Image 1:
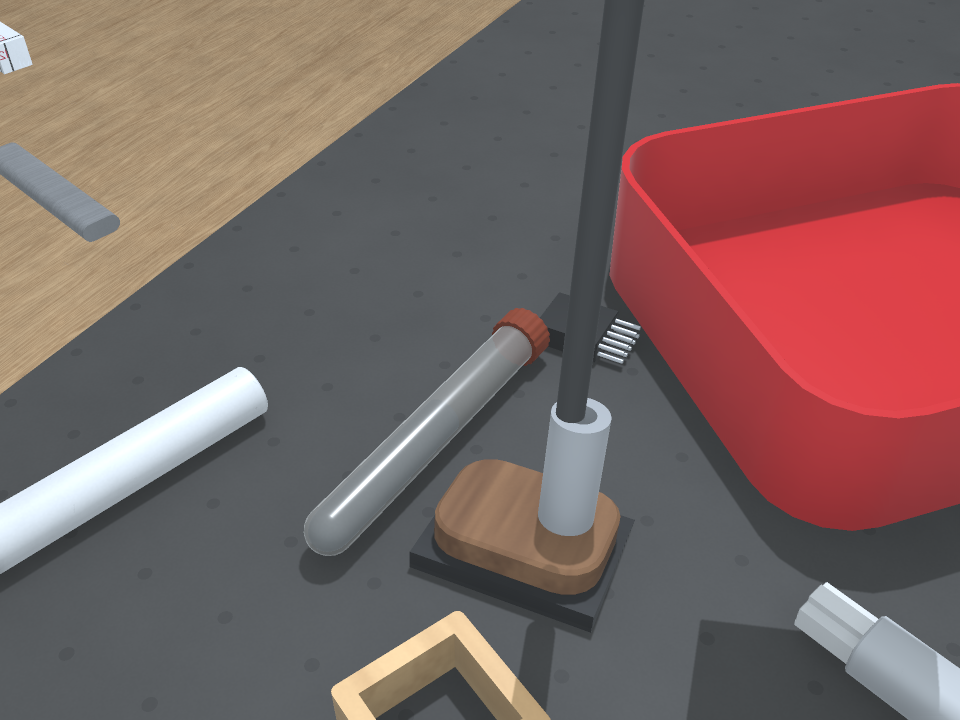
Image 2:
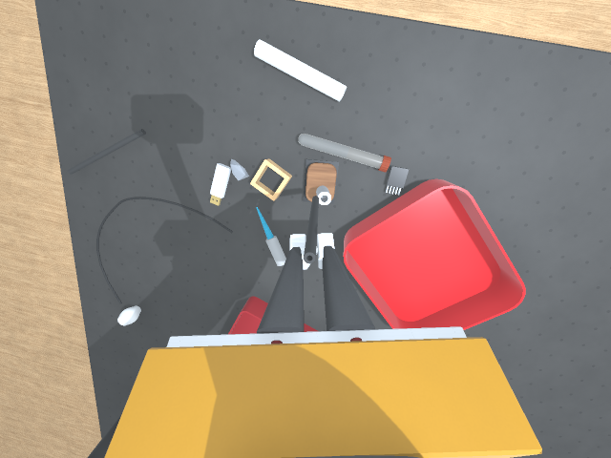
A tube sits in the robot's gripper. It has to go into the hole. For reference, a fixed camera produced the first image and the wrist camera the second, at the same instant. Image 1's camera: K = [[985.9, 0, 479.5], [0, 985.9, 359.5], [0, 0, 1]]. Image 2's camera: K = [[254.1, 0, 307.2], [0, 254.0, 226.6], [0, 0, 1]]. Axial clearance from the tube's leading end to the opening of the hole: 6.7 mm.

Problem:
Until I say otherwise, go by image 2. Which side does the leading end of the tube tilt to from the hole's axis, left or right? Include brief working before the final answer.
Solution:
Leading end at (315, 199)
50 mm back along its center line: (314, 213)
If it were straight, that would be at (318, 213)
The difference has a component of 3.8 px left
At about 1.2 px/mm, that's 3.8 / 1.2 = 3.2 mm
Its rear end leans asin(3.2 / 50) = 4° that way, so its leading end points right
Final answer: right
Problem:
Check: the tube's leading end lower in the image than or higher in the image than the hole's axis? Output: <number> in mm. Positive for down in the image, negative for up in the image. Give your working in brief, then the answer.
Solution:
Leading end at (315, 199), hole at (324, 198)
Gap along the axis ≈ 6.7 mm
Pushed straight in, it lands at (315, 197)
Its miss has a component of 1.1 px up in the image
Scale that way ≈ 0.94 px/mm
Offset = 1.1 / 0.94 = 1.2 mm
Final answer: -1.2
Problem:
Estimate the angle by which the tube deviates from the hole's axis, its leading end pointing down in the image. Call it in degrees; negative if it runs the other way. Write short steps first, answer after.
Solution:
Leading end at (315, 199)
50 mm back along its center line: (314, 213)
If it were straight, that would be at (318, 213)
The difference has a component of 0.0 px down in the image
At about 1.15 px/mm, that's 0.0 / 1.15 = 0.0 mm
Its rear end leans asin(0.0 / 50) = 0° that way
Final answer: 0
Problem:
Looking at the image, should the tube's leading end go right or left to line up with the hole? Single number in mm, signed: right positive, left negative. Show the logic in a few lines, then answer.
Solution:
Leading end at (315, 199), hole at (324, 198)
Gap along the axis ≈ 6.7 mm
Pushed straight in, it lands at (315, 197)
Its miss has a component of 9.0 px left
Scale that way ≈ 0.96 px/mm
Offset = 9.0 / 0.96 = 9.4 mm
Final answer: 9.4
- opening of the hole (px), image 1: (581, 414)
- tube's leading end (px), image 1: (570, 413)
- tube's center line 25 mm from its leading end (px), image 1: (581, 325)
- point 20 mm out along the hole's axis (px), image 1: (591, 345)
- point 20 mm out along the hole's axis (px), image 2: (325, 203)
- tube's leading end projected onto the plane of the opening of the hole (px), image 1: (567, 436)
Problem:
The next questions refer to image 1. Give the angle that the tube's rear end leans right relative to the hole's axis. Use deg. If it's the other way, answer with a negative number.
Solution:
-1
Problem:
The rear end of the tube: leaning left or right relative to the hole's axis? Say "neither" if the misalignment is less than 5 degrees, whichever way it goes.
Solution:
neither
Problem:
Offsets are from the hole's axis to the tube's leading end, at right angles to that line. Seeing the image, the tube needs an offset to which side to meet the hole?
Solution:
The right
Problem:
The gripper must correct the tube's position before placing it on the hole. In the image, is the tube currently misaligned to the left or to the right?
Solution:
To the left
